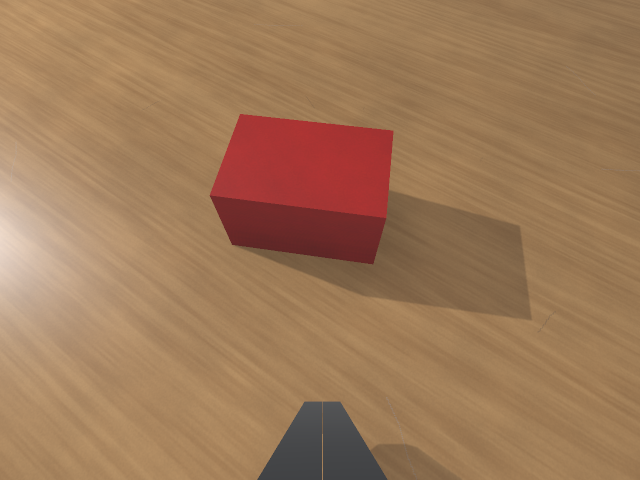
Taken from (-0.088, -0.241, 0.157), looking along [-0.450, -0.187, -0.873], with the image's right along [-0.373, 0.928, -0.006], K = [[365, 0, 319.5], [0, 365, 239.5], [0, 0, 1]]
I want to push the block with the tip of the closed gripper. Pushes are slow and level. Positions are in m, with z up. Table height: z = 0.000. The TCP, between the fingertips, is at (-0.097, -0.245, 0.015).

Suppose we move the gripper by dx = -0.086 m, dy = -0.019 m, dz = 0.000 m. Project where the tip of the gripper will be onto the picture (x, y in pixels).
(352, 207)

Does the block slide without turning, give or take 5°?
No

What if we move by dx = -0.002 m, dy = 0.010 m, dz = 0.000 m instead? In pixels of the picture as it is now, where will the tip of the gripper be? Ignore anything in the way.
(351, 418)

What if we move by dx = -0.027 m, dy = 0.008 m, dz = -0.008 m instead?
(365, 353)

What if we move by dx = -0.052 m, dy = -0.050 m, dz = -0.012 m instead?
(264, 256)
